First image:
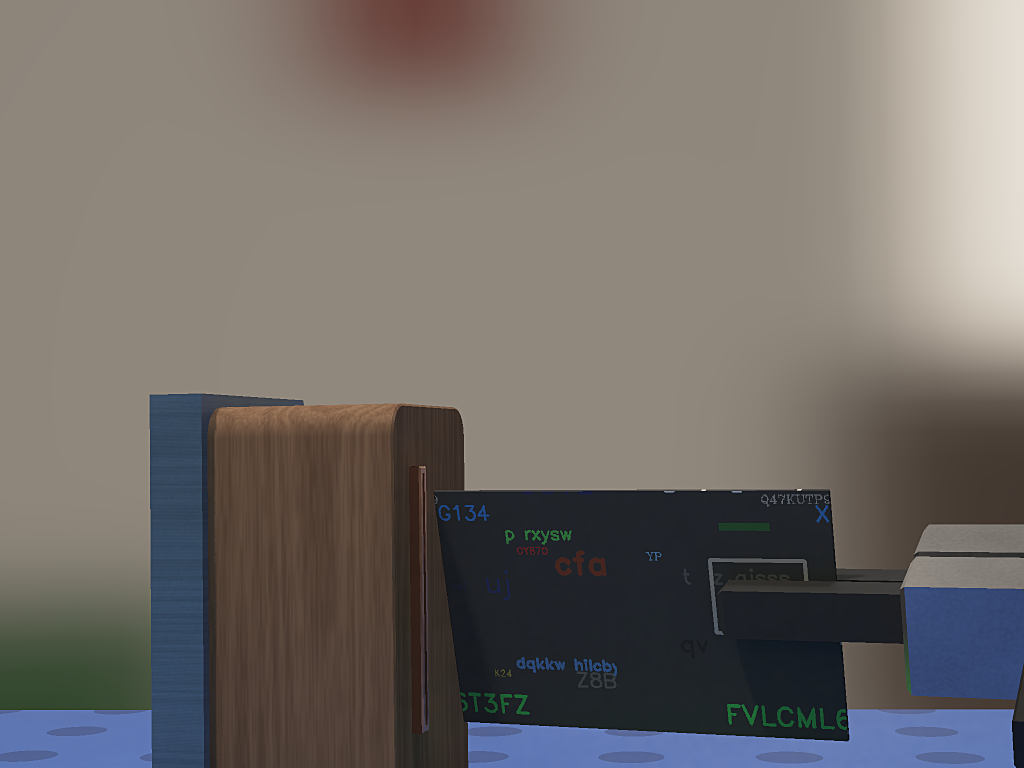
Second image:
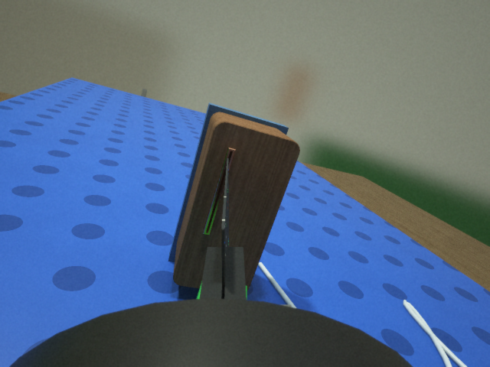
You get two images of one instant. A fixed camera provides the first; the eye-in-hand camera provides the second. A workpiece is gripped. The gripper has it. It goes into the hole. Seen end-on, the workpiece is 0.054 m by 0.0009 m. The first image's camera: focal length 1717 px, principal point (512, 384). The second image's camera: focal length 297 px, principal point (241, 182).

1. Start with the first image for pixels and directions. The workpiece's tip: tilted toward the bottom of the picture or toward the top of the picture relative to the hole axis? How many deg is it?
Up, 1 degree
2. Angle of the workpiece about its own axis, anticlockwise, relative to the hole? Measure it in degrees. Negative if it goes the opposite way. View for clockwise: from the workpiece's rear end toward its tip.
+16
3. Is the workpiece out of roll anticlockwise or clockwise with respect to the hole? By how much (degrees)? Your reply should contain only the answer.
Anticlockwise, 16 degrees
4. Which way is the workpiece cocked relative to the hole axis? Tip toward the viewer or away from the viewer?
Away
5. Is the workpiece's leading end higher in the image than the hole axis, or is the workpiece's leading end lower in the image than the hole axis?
Lower
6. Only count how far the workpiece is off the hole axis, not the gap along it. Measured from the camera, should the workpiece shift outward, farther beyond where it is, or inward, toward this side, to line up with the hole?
Inward
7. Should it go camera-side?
Yes.
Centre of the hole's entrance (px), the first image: (425, 598)
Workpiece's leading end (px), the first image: (449, 607)
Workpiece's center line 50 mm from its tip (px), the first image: (667, 613)
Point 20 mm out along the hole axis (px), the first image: (514, 599)
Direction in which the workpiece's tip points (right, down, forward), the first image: [-0.93, 0.03, 0.37]
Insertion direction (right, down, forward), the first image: [-0.97, 0.02, 0.25]
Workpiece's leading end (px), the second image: (228, 202)
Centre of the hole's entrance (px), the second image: (218, 193)
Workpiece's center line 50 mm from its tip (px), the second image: (226, 245)
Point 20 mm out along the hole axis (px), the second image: (221, 208)
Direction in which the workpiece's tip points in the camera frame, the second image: [-0.03, -0.32, 0.95]
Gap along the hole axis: 0.0036 m
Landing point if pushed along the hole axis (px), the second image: (227, 199)
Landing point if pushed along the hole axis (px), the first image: (433, 607)
